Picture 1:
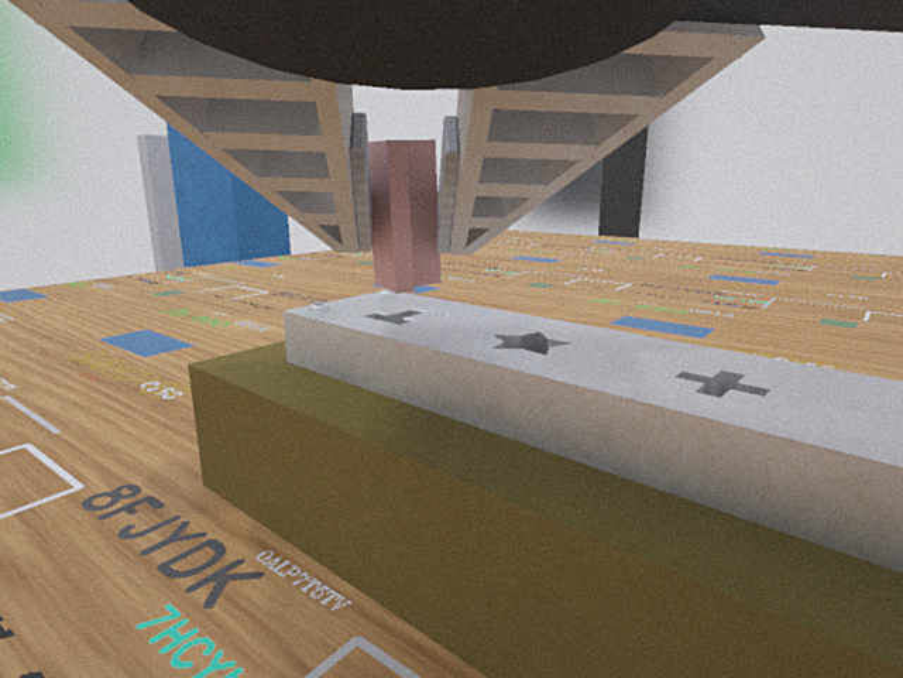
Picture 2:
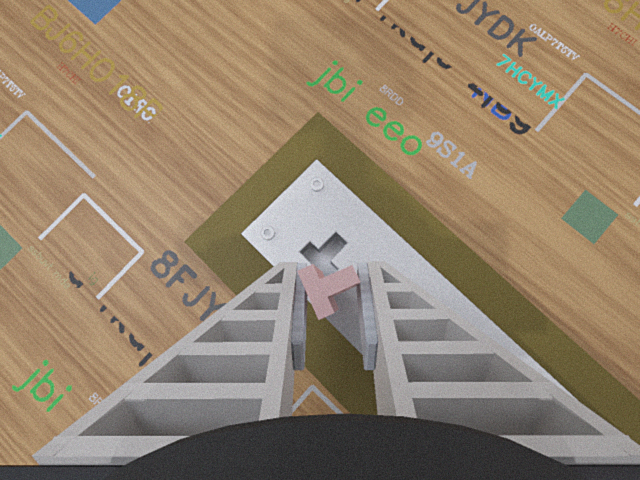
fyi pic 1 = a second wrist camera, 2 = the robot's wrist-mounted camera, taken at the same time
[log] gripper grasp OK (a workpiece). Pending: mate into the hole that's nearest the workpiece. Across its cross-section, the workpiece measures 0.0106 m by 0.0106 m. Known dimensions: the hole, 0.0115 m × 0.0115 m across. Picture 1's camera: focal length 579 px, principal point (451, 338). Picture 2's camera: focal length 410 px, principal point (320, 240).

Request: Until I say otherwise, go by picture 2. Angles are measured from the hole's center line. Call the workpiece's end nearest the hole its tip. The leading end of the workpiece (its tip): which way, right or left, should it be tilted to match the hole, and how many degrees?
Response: Left, 2°
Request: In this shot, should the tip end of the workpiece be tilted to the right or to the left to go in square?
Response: It should be tilted to the left.
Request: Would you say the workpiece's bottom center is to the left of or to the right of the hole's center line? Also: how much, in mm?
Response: 3 mm right
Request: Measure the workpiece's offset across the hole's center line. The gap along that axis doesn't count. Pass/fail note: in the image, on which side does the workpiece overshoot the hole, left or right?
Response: Right
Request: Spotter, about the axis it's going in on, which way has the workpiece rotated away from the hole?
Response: Clockwise
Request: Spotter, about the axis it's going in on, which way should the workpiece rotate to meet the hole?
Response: Counterclockwise
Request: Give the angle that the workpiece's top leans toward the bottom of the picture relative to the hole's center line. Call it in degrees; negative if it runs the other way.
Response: +2
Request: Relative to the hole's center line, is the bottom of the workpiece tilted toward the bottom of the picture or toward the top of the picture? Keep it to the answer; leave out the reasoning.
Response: Up
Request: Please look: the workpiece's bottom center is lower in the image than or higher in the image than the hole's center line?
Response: Lower
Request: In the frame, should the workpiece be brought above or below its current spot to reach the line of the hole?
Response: Above
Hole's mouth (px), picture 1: (399, 314)
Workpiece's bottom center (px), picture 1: (411, 284)
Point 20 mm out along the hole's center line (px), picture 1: (397, 216)
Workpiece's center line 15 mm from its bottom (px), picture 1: (407, 202)
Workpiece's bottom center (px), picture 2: (337, 287)
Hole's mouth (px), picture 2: (327, 251)
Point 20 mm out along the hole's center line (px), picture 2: (325, 239)
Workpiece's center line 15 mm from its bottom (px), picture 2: (334, 285)
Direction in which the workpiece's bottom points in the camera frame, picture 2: [0.08, 0.14, 0.99]
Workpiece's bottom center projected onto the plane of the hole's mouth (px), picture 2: (337, 288)
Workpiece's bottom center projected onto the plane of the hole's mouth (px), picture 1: (412, 327)
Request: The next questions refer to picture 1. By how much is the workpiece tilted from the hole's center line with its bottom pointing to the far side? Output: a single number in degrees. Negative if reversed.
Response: +2
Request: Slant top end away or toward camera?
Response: away
